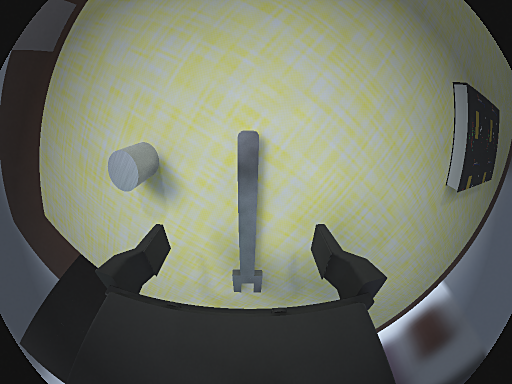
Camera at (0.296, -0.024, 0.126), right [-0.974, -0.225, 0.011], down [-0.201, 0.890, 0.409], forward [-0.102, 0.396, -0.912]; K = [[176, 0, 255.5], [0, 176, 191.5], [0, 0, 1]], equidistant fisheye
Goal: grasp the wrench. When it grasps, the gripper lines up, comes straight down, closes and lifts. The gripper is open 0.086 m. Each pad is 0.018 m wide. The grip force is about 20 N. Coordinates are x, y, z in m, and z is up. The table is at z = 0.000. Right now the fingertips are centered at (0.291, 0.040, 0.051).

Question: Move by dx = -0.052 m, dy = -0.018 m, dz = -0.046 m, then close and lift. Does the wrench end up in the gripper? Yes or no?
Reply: No

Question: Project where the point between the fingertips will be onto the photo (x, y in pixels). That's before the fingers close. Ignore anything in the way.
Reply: (311, 194)

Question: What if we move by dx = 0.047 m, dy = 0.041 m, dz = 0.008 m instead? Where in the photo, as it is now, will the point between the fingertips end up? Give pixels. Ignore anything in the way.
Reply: (159, 275)

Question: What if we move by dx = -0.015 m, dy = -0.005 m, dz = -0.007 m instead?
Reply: (265, 230)

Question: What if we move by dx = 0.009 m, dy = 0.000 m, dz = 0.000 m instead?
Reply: (220, 236)

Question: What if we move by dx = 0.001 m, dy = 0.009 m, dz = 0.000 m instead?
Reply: (233, 250)

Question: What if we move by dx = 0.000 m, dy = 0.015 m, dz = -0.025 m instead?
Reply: (236, 233)

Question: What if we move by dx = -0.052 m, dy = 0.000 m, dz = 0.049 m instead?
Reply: (349, 321)

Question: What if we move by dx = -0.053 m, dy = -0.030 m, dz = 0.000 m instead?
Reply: (343, 210)
